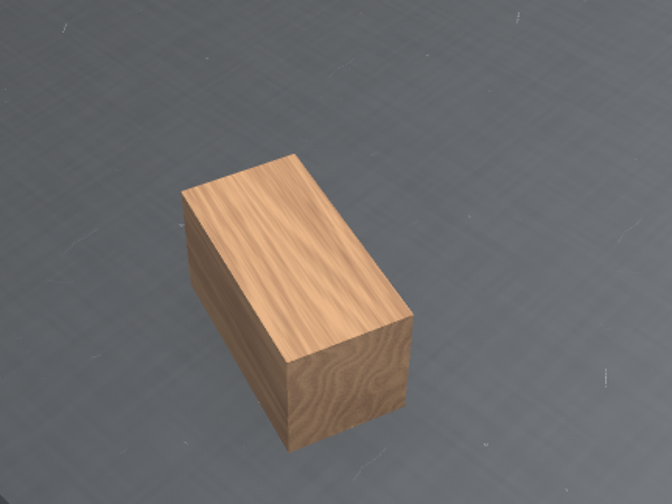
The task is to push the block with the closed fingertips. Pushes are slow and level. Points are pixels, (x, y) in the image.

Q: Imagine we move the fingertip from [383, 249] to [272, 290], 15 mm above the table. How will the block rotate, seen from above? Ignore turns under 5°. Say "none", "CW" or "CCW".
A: CCW
